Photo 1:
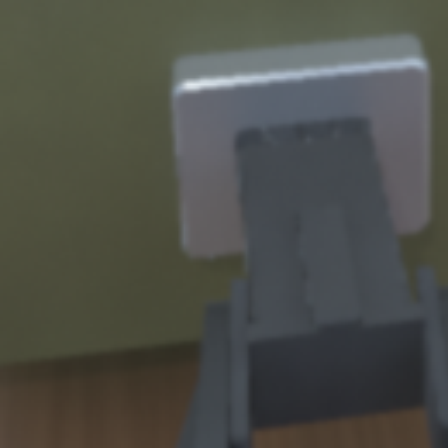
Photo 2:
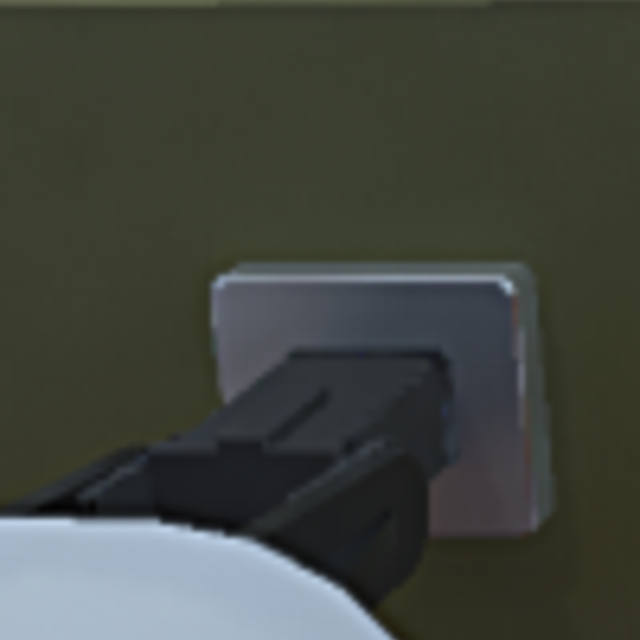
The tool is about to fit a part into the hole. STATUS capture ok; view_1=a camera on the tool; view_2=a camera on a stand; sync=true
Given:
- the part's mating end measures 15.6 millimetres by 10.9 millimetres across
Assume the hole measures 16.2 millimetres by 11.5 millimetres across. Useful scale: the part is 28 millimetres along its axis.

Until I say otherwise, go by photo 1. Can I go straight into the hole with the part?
Yes. It's lined up and straight, so push it straight in.

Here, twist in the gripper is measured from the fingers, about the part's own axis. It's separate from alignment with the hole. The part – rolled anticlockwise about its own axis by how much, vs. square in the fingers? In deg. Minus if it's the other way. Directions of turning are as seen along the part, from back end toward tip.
0

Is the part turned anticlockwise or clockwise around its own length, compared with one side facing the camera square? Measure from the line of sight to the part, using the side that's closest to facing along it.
Clockwise
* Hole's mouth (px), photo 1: [305, 162]
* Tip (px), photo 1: [307, 175]
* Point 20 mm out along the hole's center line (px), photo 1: [325, 293]
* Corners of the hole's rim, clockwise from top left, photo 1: [233, 129], [372, 115], [373, 194], [238, 209]
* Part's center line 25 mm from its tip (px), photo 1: [335, 349]
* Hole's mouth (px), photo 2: [371, 408]
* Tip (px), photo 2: [362, 415]
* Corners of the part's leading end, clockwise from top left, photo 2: [276, 358], [438, 358], [449, 472], [287, 471]
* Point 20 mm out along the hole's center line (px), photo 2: [290, 476]
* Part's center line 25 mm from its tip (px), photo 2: [260, 502]
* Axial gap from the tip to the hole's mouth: 2.3 mm
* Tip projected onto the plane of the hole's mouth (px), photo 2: [371, 408]
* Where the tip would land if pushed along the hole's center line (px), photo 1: [304, 162]
